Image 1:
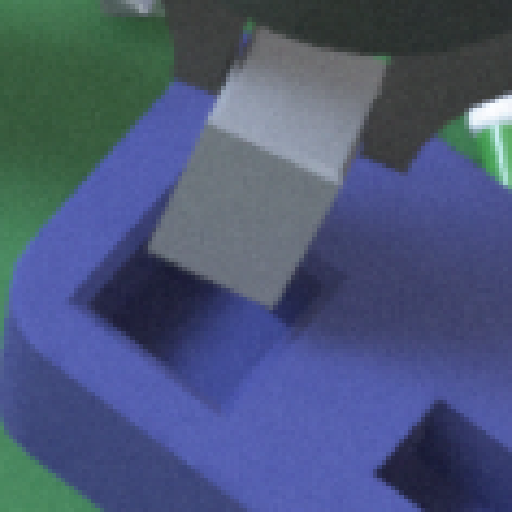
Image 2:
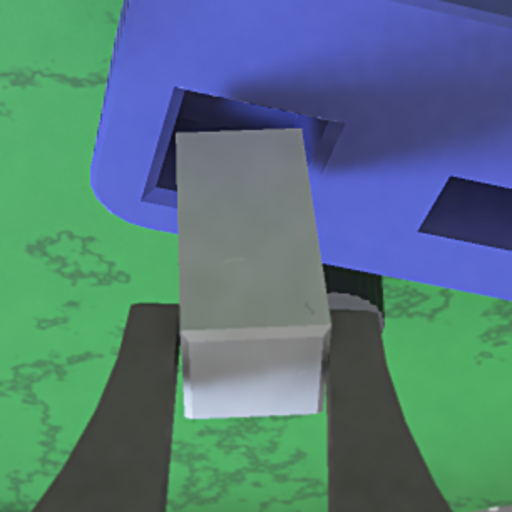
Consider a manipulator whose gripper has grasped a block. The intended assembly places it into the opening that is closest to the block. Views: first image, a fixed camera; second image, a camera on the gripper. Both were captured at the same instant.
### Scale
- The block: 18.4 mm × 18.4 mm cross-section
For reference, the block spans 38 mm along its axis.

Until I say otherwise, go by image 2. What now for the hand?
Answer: Tilt the block's back end 5° to the left and 3° away from the viewer, pivoting on its leading end. Turn it 15° clockwise, as seen from its back end. Shift the block 6.3 mm away from the viewer. Then guide it straight in.
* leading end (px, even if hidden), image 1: (234, 227)
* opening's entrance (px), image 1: (207, 289)
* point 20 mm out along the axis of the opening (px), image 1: (225, 224)
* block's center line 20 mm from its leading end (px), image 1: (269, 158)
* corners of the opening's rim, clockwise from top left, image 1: (192, 180), (328, 279), (222, 400), (86, 299)
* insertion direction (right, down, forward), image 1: [0.00, 0.28, 0.96]
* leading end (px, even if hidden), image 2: (238, 171)
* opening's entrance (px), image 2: (238, 163)
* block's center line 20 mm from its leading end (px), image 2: (246, 269)
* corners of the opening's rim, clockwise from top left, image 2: (184, 98), (329, 129), (287, 222), (154, 195)
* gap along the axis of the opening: 7.7 mm
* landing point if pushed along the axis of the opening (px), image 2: (240, 136)
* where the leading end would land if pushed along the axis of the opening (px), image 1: (228, 252)
